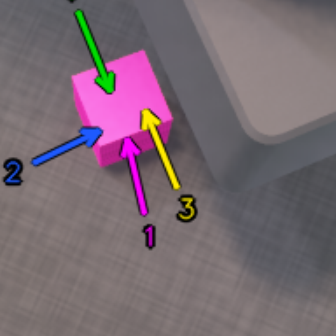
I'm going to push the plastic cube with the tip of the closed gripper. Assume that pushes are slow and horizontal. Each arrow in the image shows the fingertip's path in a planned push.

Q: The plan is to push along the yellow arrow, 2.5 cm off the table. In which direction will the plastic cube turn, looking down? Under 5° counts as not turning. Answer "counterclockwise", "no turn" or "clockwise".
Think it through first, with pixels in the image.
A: The push goes from (176, 186) to (145, 112).
In the image, it goes mostly up.
The center of mass is at (121, 111). Projected to the push's height, it's at (121, 103).
The push's line passes right of the center of mass.
Pushing up, right of the center of mass, turns it counterclockwise.
Answer: counterclockwise
